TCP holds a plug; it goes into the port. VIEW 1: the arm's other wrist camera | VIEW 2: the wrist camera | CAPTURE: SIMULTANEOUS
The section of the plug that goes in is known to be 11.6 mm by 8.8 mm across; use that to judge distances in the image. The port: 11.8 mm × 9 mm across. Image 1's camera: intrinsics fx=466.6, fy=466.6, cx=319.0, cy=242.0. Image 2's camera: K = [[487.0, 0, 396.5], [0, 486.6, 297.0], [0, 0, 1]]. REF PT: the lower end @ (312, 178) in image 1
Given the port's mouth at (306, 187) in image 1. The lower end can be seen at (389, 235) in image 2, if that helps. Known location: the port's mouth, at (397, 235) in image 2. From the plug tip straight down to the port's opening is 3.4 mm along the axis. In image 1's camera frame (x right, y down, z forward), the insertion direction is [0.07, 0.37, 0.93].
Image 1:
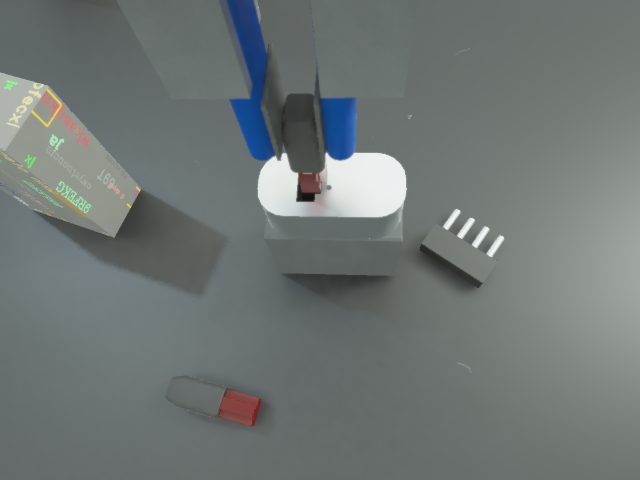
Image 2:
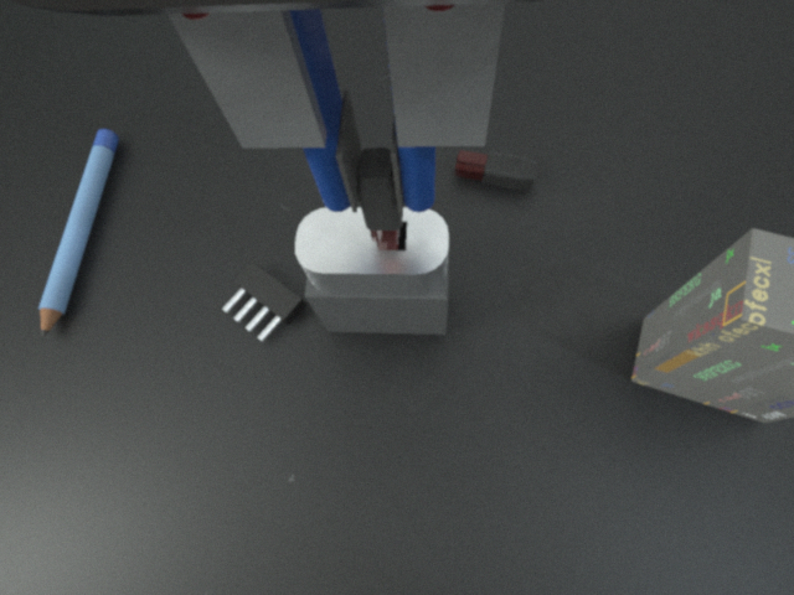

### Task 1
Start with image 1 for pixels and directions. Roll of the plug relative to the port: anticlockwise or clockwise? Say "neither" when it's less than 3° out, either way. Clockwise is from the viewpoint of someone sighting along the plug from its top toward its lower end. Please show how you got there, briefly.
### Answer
Across its lower end, its midline runs from (300, 178) to (324, 178)
Matched to the port, that would run from (300, 178) to (324, 178)
So it's rolled about 0°
Answer: neither
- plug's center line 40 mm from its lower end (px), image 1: (299, 108)
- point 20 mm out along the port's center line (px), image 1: (300, 158)
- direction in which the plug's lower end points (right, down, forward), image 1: [0.07, 0.37, 0.93]
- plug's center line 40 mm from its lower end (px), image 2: (375, 163)
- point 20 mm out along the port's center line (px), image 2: (392, 204)
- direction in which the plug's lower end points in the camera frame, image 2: [0.07, 0.37, 0.93]
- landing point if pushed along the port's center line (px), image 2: (389, 240)
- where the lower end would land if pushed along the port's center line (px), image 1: (313, 183)
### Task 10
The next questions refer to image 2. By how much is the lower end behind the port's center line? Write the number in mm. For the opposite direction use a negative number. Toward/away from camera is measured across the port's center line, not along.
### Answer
-1.4
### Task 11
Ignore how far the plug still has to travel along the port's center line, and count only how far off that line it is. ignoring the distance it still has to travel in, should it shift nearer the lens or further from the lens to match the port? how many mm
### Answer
further from the lens, 1.4 mm
